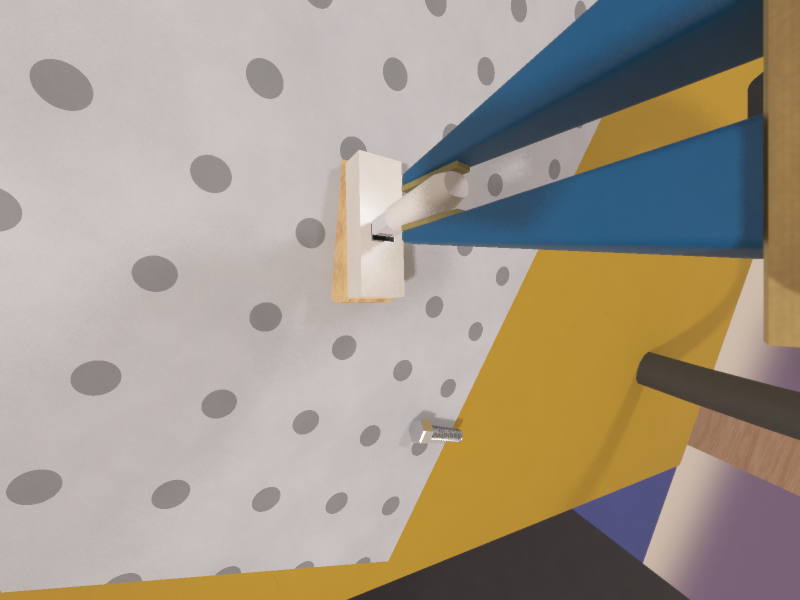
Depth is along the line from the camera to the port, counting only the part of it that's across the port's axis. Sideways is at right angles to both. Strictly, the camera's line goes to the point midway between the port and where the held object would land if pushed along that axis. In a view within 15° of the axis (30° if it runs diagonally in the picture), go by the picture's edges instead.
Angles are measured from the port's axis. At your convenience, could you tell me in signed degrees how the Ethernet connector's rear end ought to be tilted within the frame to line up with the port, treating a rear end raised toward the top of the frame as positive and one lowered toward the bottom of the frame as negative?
-3°

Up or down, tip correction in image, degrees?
Up 3°

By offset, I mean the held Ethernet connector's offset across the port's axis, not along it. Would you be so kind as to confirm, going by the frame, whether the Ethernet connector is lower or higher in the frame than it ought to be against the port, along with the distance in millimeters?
Higher, 2.1 mm

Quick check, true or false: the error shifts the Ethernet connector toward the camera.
True

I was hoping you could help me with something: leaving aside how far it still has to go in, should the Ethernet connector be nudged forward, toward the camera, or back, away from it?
back
